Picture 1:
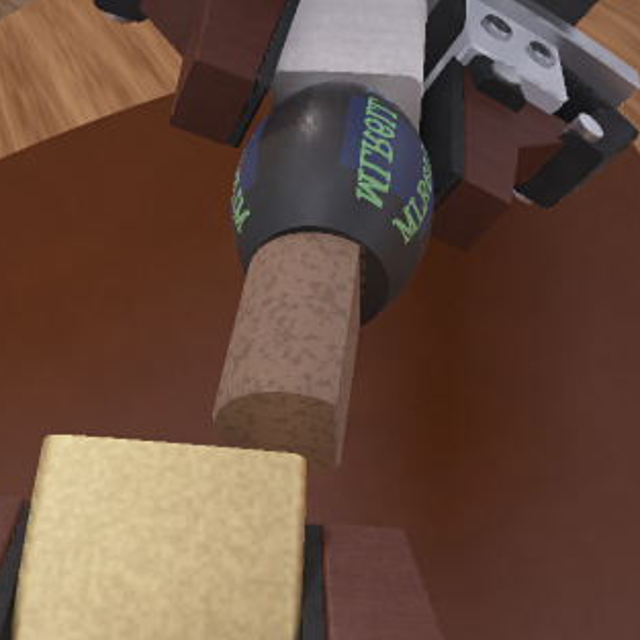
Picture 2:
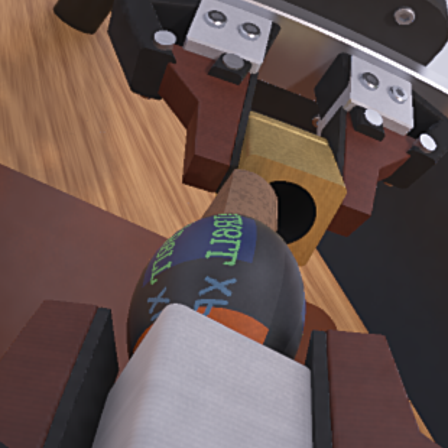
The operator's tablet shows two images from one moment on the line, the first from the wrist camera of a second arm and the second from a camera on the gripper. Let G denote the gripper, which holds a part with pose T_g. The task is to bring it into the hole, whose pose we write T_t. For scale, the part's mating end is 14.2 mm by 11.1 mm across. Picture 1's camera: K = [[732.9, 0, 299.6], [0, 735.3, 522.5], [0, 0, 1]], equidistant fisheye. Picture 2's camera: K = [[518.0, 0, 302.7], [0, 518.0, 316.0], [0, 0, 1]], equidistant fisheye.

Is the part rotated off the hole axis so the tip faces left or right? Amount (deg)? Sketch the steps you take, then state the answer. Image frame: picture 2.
Tip at [237, 204]
30 mm back along its center line: [215, 316]
If it were straight, that would be at [240, 322]
The difference has a component of 23.8 px left
At about 7.77 px/mm, that's 23.8 / 7.77 = 3.1 mm
Its rear end leans asin(3.1 / 30) = 6° that way, so its tip points right
So: 6° right

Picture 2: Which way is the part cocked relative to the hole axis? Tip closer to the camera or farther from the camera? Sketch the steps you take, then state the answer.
Tip at [237, 204]
30 mm back along its center line: [215, 316]
If it were straight, that would be at [240, 322]
The difference has a component of 7.4 px closer to the camera
At about 5.76 px/mm, that's 7.4 / 5.76 = 1.3 mm
Its rear end leans asin(1.3 / 30) = 2° that way, so its tip points farther from the camera
So: Farther

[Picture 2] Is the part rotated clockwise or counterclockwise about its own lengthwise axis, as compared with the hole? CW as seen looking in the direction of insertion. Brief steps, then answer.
Across its tip, its midline runs from [211, 189] to [262, 219]
Matched to the hole, that would run from [209, 193] to [265, 214]
So it's rolled about 11° clockwise
So: Clockwise

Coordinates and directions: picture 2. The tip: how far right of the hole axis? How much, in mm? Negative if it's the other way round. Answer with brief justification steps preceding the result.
Tip at [237, 204], hole at [278, 214]
Gap along the axis ≈ 5.7 mm
Pushed straight in, it lands at [237, 188]
Its miss has a component of 39.3 px left
Scale that way ≈ 5.37 px/mm
Offset = 39.3 / 5.37 = 7.3 mm
So: -7.3

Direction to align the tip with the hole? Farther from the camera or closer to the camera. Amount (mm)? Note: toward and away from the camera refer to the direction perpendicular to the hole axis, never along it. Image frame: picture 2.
6.4 mm farther

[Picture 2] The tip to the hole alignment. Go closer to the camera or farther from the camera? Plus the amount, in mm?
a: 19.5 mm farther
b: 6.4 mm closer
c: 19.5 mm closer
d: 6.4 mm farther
d

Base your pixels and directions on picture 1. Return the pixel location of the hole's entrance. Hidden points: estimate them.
[177, 497]

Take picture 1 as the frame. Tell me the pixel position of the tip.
[291, 435]

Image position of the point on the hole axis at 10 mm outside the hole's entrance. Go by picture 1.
[189, 397]

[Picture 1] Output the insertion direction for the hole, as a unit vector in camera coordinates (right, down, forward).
[-0.04, 0.93, -0.37]

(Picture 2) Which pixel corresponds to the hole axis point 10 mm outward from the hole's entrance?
[282, 244]

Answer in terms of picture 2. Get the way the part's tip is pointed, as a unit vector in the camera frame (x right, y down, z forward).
[-0.01, -0.65, 0.76]

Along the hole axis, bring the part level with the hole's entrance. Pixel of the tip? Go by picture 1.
[288, 495]
